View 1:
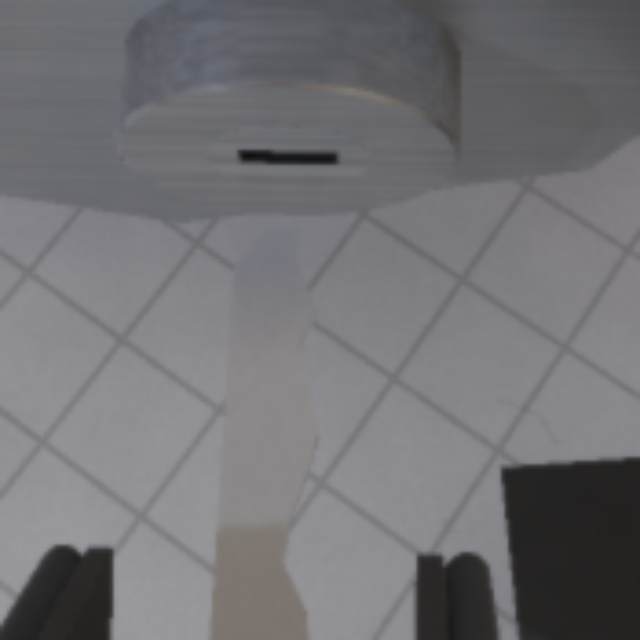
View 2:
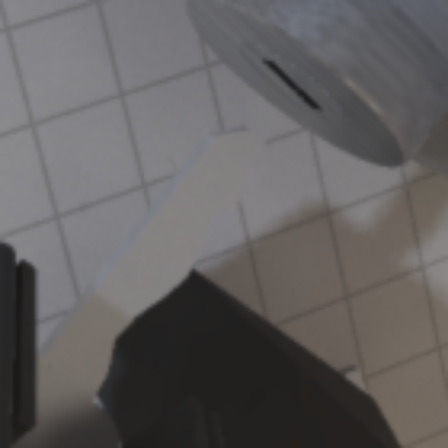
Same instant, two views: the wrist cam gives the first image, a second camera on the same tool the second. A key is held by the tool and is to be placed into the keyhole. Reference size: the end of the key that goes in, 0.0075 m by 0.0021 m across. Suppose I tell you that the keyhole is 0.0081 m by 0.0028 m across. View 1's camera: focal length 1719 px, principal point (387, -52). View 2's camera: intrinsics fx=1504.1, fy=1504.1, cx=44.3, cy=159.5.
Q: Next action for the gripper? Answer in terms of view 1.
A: It's lined up and straight, so slide it straight in.
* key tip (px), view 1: (284, 233)
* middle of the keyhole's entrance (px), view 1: (288, 157)
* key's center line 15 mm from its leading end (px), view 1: (274, 423)
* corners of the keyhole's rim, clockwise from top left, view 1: (237, 149), (338, 151), (338, 164), (240, 162)
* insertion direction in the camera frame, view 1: [0.02, -0.87, 0.48]
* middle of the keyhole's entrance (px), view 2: (292, 84)
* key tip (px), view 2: (253, 134)
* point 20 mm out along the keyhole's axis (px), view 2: (173, 237)
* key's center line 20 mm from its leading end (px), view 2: (133, 289)
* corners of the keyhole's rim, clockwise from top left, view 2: (259, 58), (272, 60), (324, 110), (311, 107)
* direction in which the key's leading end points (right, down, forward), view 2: [0.62, -0.78, 0.10]
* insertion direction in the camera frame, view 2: [0.62, -0.78, 0.09]
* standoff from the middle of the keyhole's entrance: 6.6 mm
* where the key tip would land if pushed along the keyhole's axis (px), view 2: (293, 84)
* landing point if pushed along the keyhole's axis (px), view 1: (288, 156)
